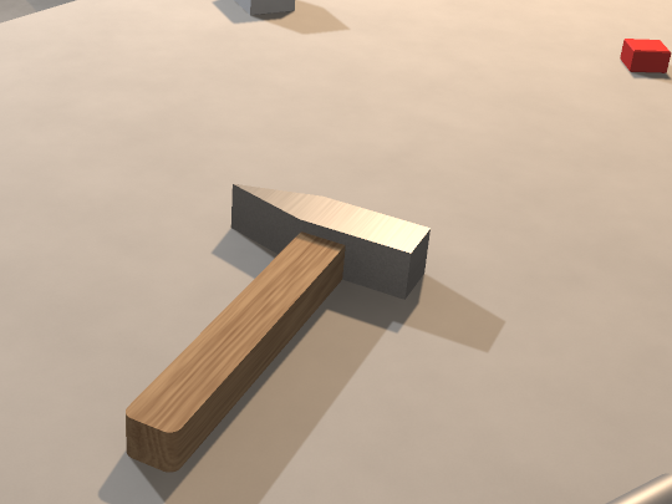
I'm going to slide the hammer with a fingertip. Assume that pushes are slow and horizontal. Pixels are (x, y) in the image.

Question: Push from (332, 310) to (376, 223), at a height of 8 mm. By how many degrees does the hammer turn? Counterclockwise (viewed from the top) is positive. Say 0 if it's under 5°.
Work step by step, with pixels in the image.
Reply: In the image, it goes mostly up.
The center of mass is at (332, 247). Projected to the push's height, it's at (332, 256).
The push's line passes right of the center of mass.
Pushing up, right of the center of mass, turns it counterclockwise.
Answer: 42
